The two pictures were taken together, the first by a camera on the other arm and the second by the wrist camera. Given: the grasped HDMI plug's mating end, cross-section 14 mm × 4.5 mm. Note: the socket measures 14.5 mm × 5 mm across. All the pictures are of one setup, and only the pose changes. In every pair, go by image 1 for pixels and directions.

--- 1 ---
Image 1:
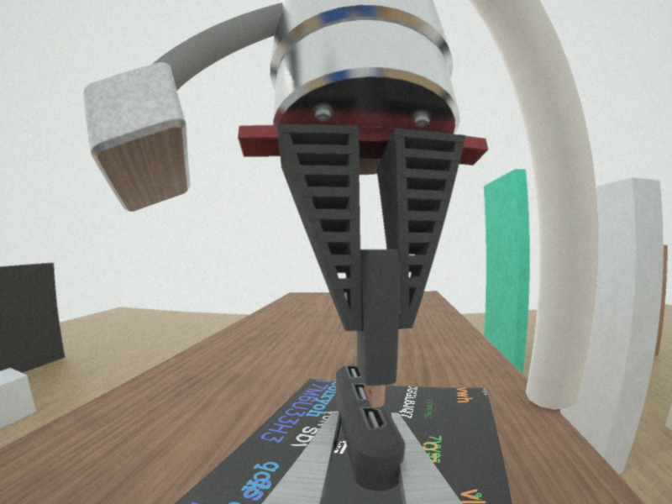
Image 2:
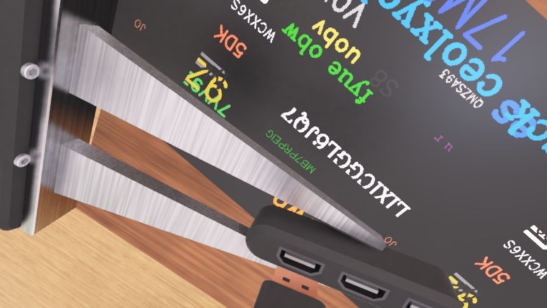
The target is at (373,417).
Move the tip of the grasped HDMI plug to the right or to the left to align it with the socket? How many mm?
0.0 mm

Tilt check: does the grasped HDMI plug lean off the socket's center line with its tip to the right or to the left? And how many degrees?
0°

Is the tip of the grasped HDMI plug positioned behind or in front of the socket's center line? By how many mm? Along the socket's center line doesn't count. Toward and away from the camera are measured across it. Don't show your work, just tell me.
0.0 mm

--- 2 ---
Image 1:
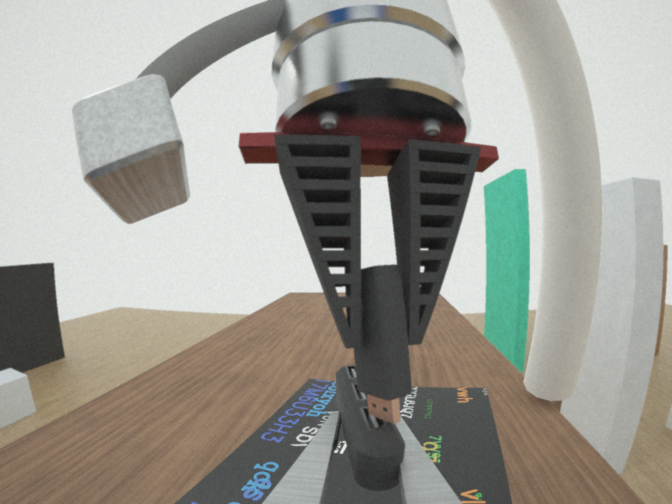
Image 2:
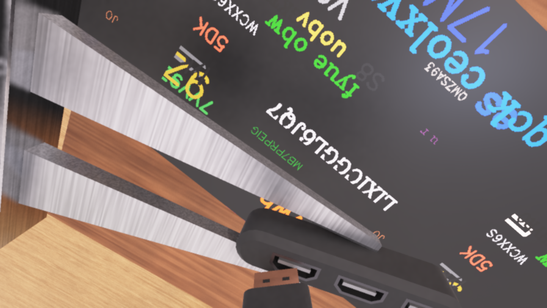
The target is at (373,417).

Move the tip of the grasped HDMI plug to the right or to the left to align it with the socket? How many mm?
4.2 mm left

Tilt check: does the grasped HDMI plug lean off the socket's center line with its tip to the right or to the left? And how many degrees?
7° right

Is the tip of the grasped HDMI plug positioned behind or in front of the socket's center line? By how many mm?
3.9 mm in front

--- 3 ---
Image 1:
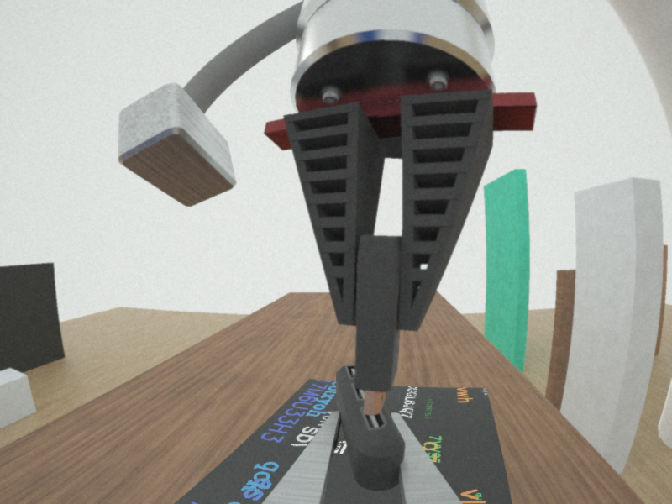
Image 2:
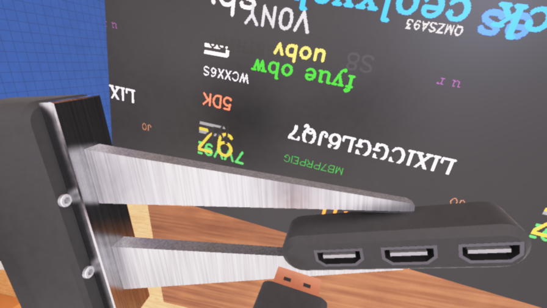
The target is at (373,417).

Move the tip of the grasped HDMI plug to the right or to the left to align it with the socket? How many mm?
0.5 mm left

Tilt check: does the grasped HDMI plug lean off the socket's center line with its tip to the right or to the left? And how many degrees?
1° left

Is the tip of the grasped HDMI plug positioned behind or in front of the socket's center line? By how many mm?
12.5 mm in front

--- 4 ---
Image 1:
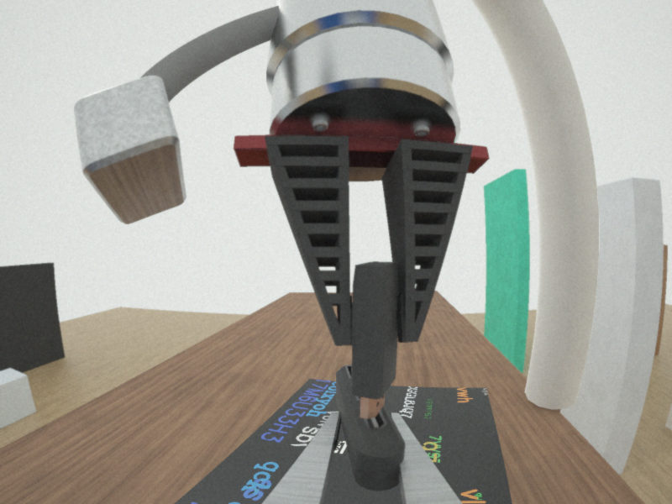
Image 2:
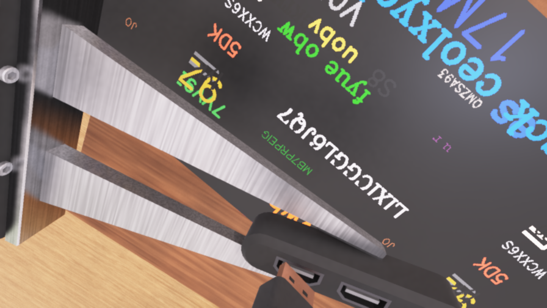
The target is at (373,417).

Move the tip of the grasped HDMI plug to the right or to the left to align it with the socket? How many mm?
0.1 mm right

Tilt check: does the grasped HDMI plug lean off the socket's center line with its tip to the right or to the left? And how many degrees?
0°

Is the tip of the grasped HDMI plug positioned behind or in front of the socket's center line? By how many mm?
0.2 mm in front
